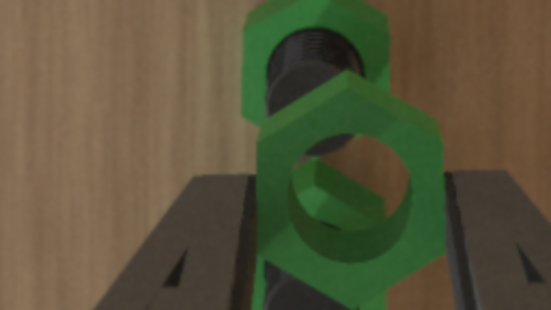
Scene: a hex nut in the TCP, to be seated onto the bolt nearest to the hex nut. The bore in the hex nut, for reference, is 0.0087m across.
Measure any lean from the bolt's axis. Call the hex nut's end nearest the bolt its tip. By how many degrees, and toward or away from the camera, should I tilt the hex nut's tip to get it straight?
7 degrees, toward the camera.

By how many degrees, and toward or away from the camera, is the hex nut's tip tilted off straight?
7 degrees, away from the camera.

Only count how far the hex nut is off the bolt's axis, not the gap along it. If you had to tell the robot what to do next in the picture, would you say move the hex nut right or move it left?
I'd say move it left.

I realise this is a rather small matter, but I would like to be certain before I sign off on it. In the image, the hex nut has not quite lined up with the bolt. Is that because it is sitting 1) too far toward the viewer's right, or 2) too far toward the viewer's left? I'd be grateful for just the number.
1

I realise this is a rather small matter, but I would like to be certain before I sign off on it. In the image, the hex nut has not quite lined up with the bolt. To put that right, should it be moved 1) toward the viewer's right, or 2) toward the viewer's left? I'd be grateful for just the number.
2

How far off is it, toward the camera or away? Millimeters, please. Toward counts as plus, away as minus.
-2 mm

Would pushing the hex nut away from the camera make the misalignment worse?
Yes

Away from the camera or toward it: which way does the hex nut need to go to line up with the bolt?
toward
